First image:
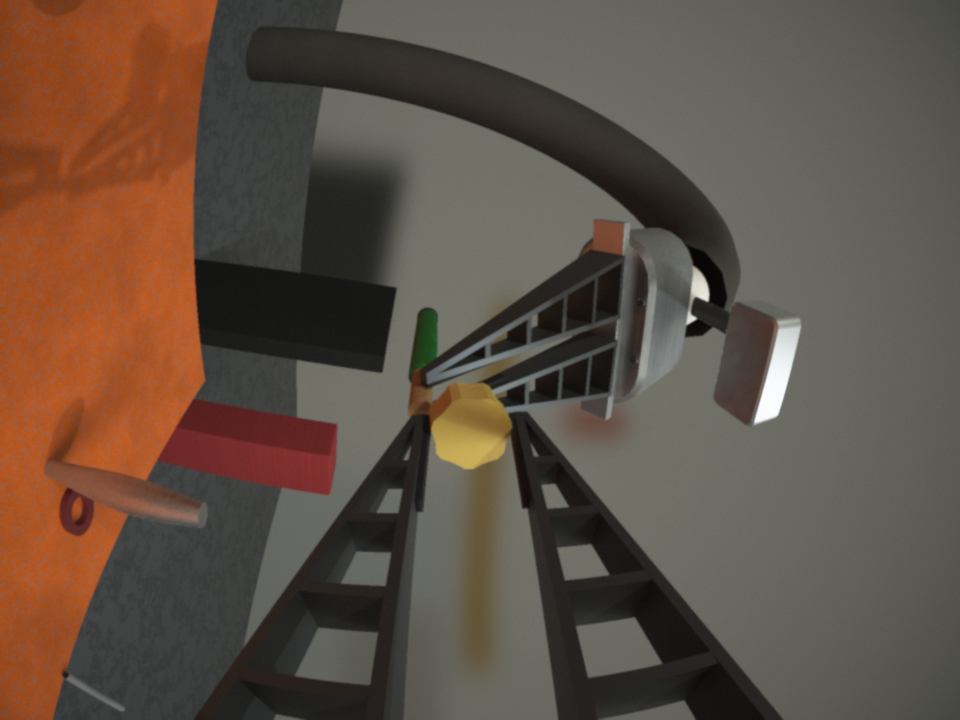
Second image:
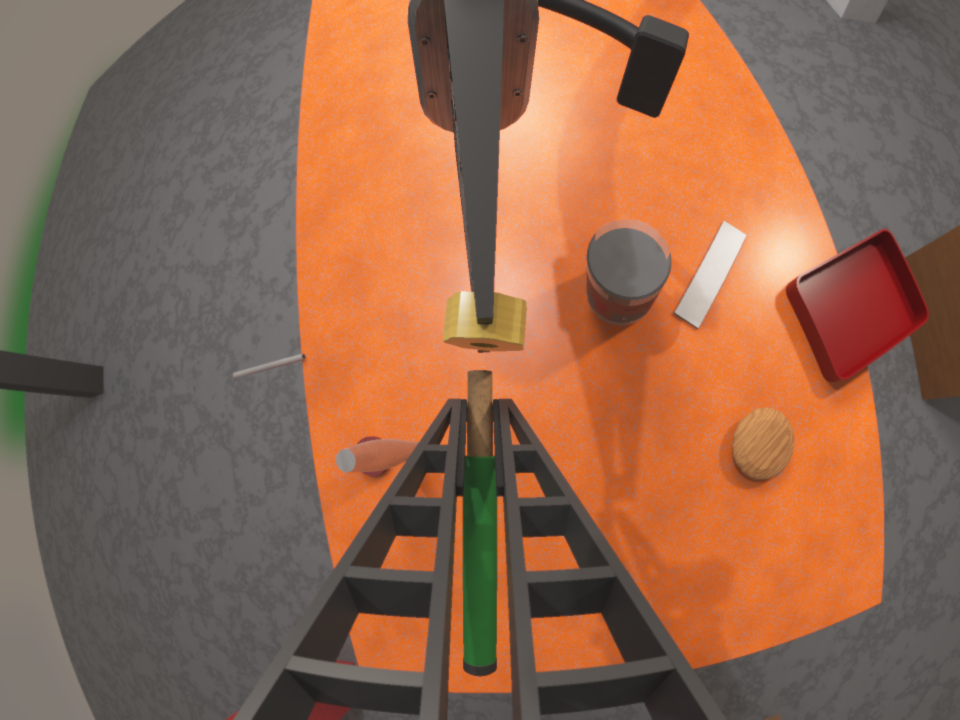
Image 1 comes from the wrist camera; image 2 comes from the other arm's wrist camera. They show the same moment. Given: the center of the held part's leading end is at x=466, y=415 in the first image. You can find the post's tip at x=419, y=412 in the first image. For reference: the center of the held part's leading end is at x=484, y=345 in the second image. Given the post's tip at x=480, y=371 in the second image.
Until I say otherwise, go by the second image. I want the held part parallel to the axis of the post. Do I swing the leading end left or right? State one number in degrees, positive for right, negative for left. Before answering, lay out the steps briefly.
Leading end at x=484, y=345
10 mm back along its center line: x=486, y=314
If it were straight, that would be at x=484, y=315
The difference has a component of 2.8 px right
At about 3.1 px/mm, that's 2.8 / 3.1 = 0.9 mm
Its back end leans asin(0.9 / 10) = 5° that way, so its leading end points left
Answer: 5

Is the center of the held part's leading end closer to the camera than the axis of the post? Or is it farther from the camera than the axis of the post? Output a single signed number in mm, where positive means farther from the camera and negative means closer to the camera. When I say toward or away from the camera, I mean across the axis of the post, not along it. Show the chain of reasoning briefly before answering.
The second image: leading end at x=484, y=345, post at x=480, y=371
The first image: leading end at x=466, y=415, post at x=419, y=412
Let g be the gap along the axis, d the offset away from the second image's camera, and s the offset to the right in the second image
s ≈ 1.4 mm
In the second image it looks 8.4 mm out along the axis: 0.99 g - 0.15 d = 8.4
In the first image it looks 16.4 mm across the axis (right is positive): -0.99 d - 0.14 s = 16.4
Solving: g = 5.9 mm, d = -16.8 mm
Answer: -16.8

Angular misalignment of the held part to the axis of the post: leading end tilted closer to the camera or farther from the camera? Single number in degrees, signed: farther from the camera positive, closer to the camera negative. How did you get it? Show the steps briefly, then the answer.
Leading end at x=484, y=345
10 mm back along its center line: x=486, y=314
If it were straight, that would be at x=484, y=315
The difference has a component of 0.6 px closer to the camera
At about 0.86 px/mm, that's 0.6 / 0.86 = 0.7 mm
Its back end leans asin(0.7 / 10) = 4° that way, so its leading end points farther from the camera
Answer: 4
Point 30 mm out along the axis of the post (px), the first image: x=416, y=461
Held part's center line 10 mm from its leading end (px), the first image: x=470, y=428
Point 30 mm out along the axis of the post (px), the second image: x=480, y=291
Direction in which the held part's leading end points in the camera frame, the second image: [-0.09, 0.99, -0.11]
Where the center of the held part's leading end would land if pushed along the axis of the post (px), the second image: x=484, y=363
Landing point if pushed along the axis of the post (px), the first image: x=465, y=407
